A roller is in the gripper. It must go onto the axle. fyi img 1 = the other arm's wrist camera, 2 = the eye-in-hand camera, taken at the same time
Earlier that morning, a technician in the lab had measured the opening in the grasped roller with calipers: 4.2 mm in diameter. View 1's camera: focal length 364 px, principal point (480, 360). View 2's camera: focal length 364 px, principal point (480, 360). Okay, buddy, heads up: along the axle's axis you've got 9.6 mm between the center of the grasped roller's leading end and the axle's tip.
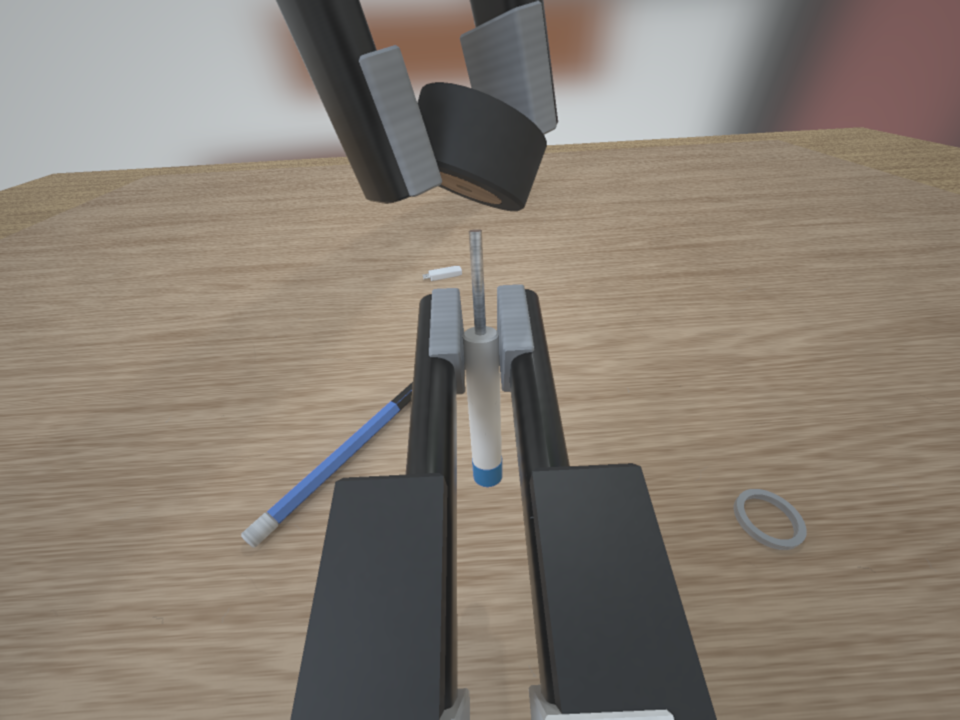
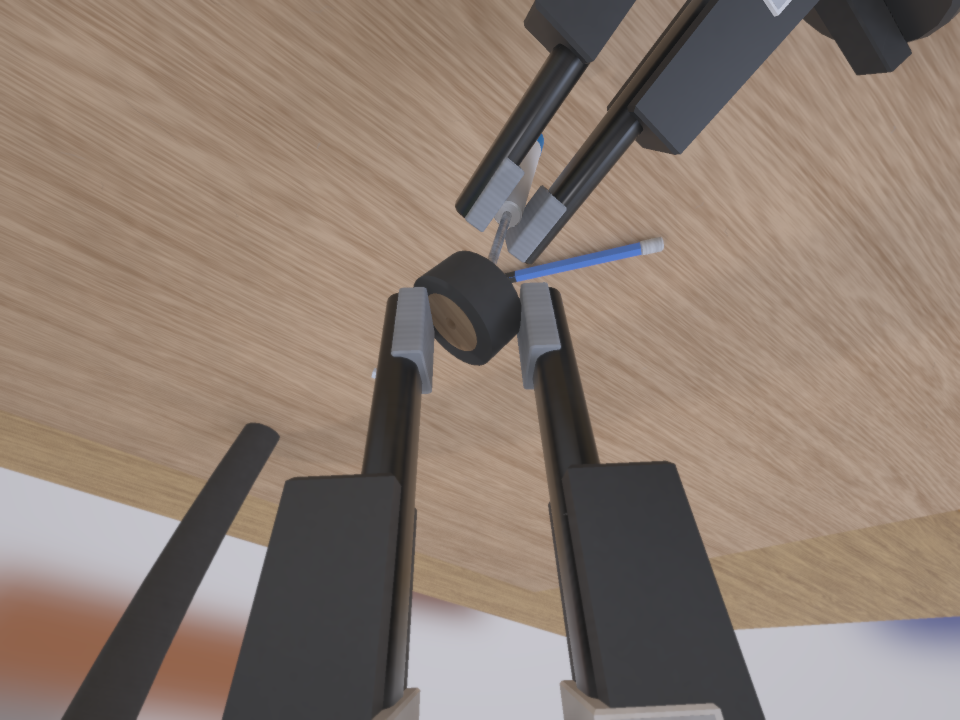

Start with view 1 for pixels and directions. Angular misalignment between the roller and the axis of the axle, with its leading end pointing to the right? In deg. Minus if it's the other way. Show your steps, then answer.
Leading end at (463, 188)
10 mm back along its center line: (477, 145)
If it were straight, that would be at (460, 140)
The difference has a component of 16.5 px to the right
At about 4.24 px/mm, that's 16.5 / 4.24 = 3.9 mm
Its tail end leans asin(3.9 / 10) = 23° that way, so its leading end points to the left
=> -23
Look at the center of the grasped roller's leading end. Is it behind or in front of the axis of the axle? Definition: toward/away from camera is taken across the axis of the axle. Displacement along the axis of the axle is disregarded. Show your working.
View 1: leading end at (463, 188), axle at (475, 230)
View 2: leading end at (483, 296), axle at (490, 266)
Let g be the gap along the axis, d the offset away from view 1's camera, and s the offset to the right in view 1
s ≈ -2.2 mm
In view 1 it looks 10.0 mm out along the axis: 0.98 g + 0.19 d = 10.0
In view 2 it looks 9.1 mm out along the axis: 0.66 g + 0.71 d - 0.25 s = 9.1
Solving: g = 9.6 mm, d = 3.1 mm
=> behind
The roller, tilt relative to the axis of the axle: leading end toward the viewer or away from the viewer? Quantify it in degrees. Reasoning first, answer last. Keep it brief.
If it were straight, the roller would be seen about 85° from end-on
It's seen about 99° from end-on
Its tail end leans 99 - 85 = 14° away from the viewer, so its leading end points toward the viewer
=> toward, 14°
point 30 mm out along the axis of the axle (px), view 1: (467, 82)
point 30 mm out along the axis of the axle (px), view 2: (466, 338)
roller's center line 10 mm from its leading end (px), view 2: (462, 314)
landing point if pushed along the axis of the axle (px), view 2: (490, 275)
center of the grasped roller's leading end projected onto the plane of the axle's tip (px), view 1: (466, 228)
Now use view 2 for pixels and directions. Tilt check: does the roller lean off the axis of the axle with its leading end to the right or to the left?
right
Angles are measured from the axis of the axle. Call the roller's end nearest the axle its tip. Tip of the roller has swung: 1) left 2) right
2
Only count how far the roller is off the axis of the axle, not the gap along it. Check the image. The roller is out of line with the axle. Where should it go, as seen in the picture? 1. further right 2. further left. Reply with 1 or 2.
2
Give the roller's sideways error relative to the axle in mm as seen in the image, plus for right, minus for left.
+1.0 mm
